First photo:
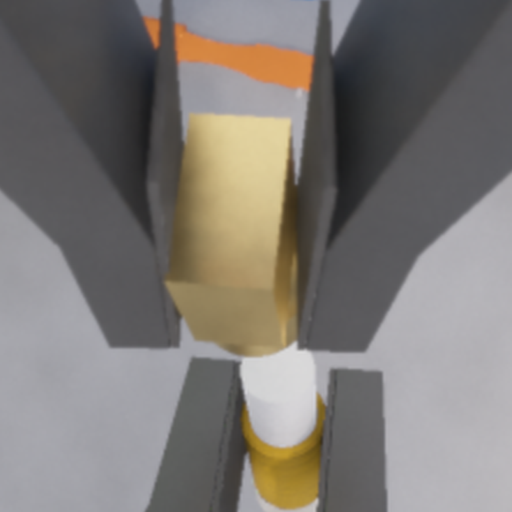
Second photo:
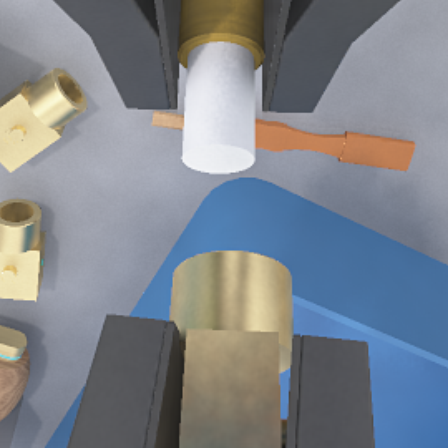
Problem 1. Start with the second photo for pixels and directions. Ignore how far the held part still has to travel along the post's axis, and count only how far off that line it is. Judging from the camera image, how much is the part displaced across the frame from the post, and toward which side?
2.5 mm toward the right
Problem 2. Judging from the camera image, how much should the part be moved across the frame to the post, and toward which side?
2.5 mm toward the left
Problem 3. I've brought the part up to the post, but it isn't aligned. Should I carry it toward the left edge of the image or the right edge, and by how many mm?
The left edge, 2.5 mm
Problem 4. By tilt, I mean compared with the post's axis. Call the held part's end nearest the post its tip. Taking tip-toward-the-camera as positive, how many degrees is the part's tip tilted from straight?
-11 degrees
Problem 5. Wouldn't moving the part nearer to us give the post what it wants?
Yes
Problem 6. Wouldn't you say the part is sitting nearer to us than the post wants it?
No
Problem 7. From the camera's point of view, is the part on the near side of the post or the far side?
The far side.
